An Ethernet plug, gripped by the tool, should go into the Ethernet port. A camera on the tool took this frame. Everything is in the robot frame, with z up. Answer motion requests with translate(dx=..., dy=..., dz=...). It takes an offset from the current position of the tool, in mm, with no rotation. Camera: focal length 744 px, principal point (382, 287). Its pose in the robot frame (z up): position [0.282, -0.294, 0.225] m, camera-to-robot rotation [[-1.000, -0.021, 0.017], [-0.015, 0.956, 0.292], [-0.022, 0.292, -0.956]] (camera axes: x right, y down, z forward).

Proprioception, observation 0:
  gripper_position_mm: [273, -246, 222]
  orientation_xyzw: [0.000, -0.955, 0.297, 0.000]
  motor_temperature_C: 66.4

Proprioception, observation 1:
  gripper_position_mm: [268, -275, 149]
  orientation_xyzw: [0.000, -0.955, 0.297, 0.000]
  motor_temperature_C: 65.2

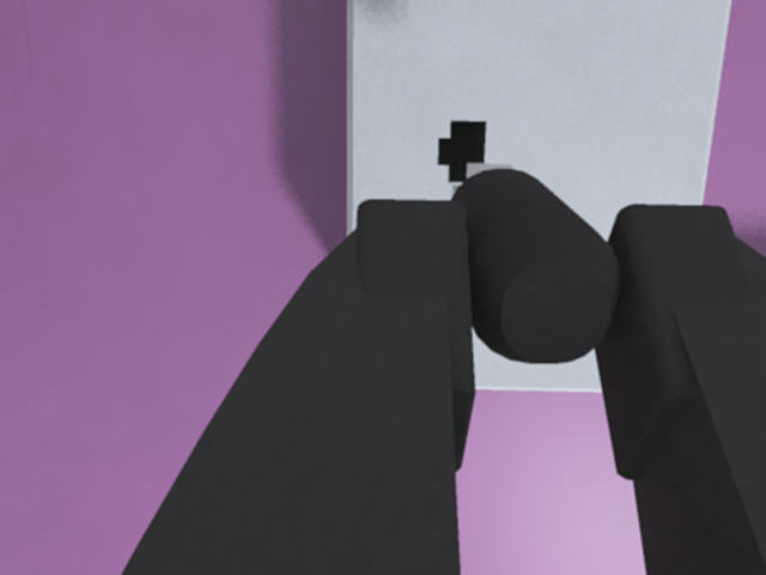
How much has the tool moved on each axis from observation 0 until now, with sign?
[-5, -29, -73]
